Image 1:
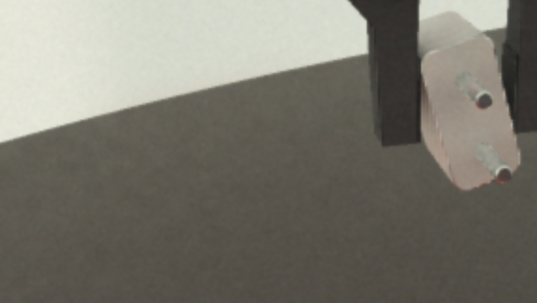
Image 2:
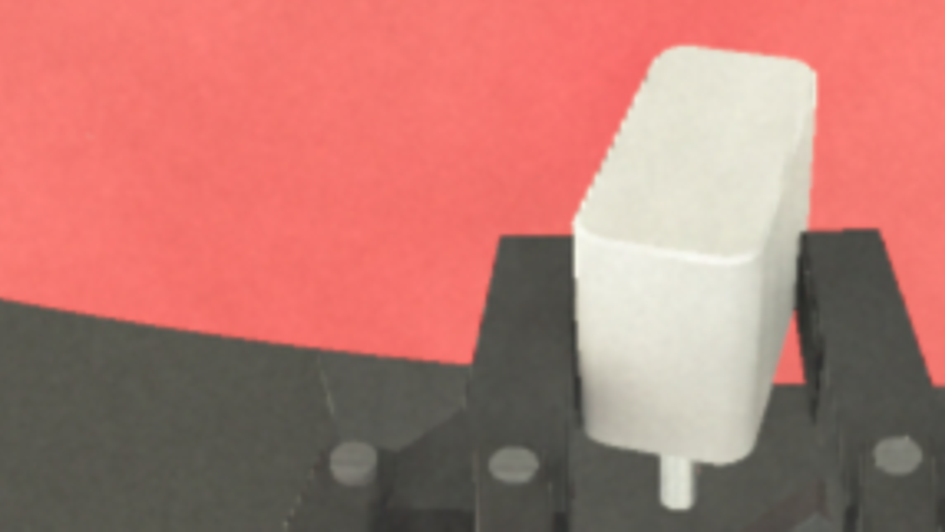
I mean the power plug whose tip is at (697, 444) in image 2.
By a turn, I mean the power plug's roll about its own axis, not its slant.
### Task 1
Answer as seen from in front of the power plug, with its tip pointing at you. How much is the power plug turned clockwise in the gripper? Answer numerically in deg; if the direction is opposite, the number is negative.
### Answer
-16
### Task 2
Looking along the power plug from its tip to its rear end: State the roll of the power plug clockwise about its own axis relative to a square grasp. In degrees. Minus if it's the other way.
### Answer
-16
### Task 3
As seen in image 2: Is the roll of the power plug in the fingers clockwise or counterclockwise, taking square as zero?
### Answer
Clockwise
